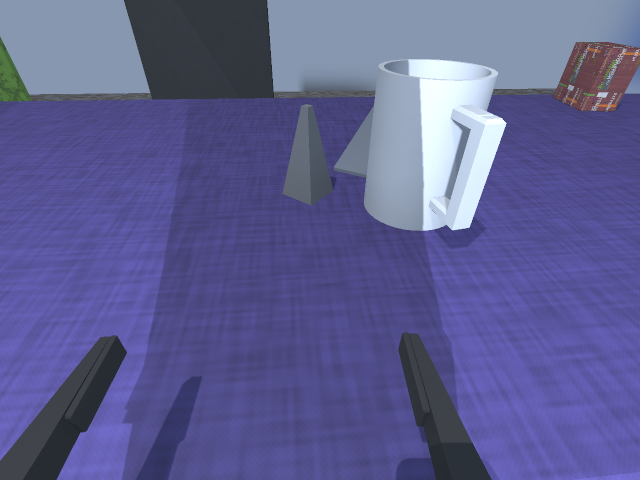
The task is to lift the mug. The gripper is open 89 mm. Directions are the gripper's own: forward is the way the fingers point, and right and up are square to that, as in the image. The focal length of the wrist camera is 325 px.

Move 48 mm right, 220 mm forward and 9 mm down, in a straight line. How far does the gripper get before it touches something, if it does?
About 127 mm
